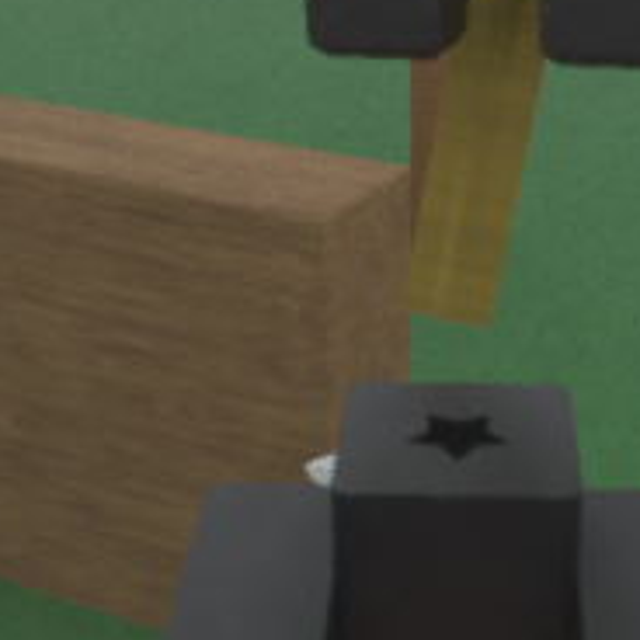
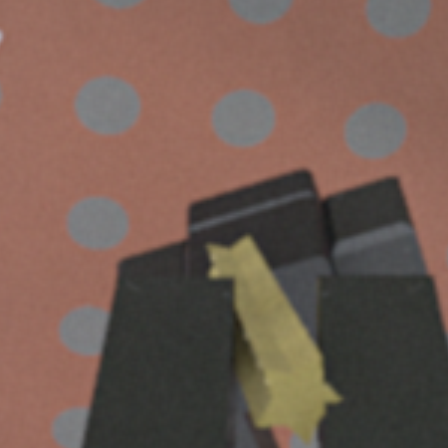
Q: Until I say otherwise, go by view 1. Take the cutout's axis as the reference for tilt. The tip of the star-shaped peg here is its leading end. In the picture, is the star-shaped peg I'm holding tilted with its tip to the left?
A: Yes
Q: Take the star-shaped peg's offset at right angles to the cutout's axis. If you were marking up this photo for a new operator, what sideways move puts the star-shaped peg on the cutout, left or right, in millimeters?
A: Right, 1.1 mm
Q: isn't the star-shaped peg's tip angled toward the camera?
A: yes
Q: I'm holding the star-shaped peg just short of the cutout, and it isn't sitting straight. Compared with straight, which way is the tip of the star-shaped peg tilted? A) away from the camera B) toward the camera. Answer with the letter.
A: B
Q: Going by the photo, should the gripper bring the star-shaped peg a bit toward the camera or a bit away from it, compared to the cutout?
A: A bit toward the camera, 13.7 mm.
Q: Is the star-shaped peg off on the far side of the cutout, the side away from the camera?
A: Yes
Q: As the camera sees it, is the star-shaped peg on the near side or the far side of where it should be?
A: the far side
